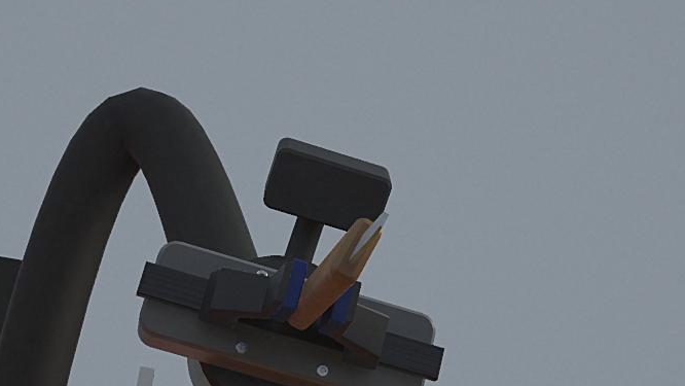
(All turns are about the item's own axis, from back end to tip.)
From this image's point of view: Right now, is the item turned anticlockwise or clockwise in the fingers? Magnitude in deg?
Clockwise, 14 degrees
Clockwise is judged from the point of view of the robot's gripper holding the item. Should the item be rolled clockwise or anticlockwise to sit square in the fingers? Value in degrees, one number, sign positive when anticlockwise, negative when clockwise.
-14
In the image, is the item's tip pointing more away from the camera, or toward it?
Toward
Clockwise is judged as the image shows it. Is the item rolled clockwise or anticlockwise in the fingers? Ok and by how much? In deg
Clockwise, 14 degrees
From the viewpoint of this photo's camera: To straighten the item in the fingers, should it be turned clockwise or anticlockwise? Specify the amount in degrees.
Anticlockwise, 14 degrees
